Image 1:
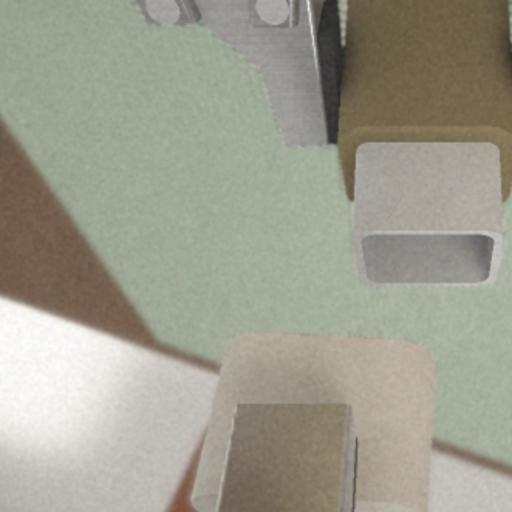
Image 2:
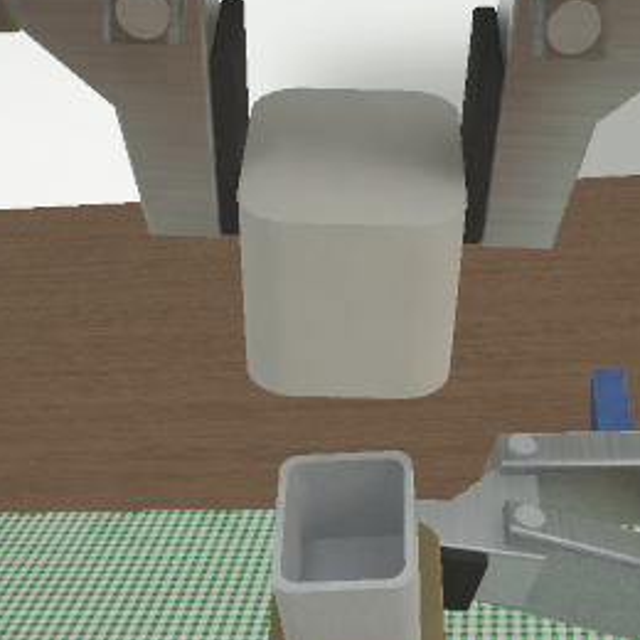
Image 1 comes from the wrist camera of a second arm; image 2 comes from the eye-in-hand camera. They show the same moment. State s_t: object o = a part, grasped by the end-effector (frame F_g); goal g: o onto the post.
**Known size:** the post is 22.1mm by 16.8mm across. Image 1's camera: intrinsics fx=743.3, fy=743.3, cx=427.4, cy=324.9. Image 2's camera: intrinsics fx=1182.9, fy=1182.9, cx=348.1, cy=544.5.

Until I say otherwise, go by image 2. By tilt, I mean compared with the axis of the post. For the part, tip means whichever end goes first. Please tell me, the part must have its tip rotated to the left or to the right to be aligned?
To the right.

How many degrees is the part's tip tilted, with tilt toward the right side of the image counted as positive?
-7°

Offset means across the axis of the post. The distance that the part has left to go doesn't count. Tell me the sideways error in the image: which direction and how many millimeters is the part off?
Right, 3.7 mm

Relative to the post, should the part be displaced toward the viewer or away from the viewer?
Toward the viewer

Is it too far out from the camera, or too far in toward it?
Too far out from the camera, 12.5 mm.

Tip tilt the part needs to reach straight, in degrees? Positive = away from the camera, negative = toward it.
+3°

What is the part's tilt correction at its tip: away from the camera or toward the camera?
The tip needs 3° away from the camera.

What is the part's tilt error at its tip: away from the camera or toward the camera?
The tip is off by 3° toward the camera.
